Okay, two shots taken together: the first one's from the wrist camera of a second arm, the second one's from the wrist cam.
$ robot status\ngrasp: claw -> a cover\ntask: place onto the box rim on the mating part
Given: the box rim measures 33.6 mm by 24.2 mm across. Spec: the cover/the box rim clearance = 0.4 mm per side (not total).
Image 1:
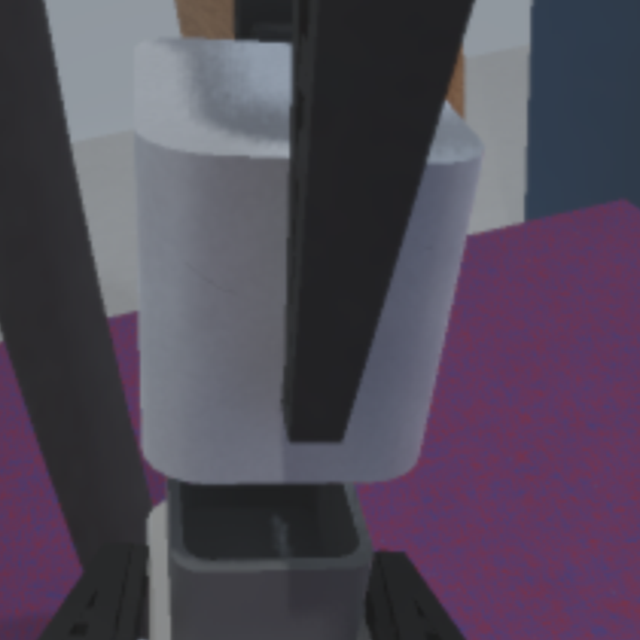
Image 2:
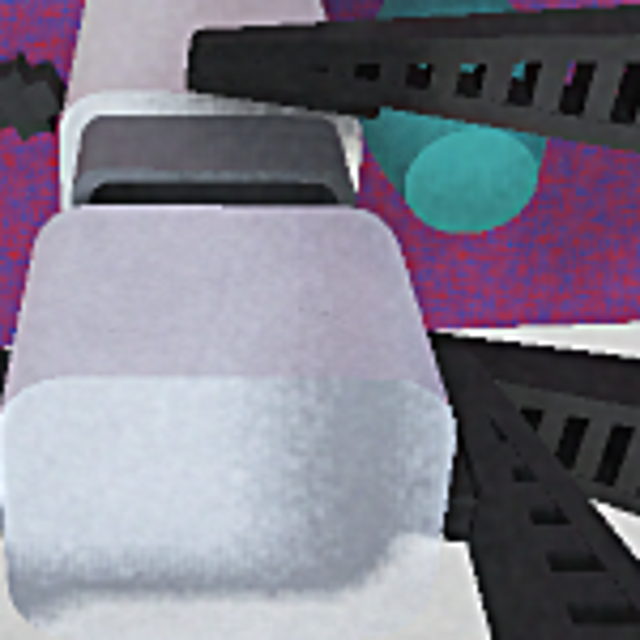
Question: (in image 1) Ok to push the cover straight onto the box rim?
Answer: Yes. It's lined up and straight, so push it straight on.
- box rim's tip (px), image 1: [262, 483]
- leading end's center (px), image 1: [268, 385]
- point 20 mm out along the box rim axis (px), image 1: [273, 343]
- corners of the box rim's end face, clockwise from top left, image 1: [164, 412], [332, 412], [379, 567], [172, 572]
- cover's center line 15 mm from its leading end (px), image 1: [278, 264]
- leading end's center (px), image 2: [215, 325]
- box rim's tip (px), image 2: [212, 261]
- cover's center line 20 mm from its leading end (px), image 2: [220, 434]
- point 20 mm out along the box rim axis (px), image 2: [216, 352]
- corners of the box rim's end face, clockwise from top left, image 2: [69, 168], [358, 171], [343, 346], [76, 344]
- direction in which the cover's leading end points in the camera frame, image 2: [-0.02, -0.51, 0.86]
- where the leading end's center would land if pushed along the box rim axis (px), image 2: [212, 262]
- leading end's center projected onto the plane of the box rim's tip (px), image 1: [260, 483]
